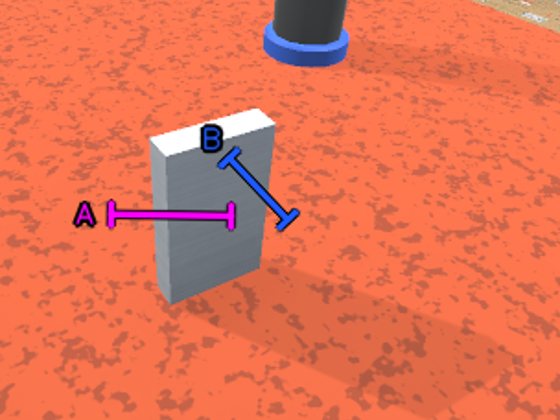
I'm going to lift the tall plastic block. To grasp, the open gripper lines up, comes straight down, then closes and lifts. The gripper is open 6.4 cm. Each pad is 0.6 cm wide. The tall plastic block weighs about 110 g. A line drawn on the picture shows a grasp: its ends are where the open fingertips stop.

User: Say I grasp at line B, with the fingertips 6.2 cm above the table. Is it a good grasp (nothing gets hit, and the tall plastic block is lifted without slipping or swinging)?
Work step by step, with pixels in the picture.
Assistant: Open fingertips: [229, 158] and [287, 219]
Way in: clear.
The fingers overlap it by 4.5 cm from their tips.
Width at the pads: 1.7 cm
Once gripped, the pads press on it head-on.
Weight: about 110 g
Center of mass: [211, 211], 3.0 cm horizontally from the middle of where it's gripped
The pads can hold that.
Answer: Yes
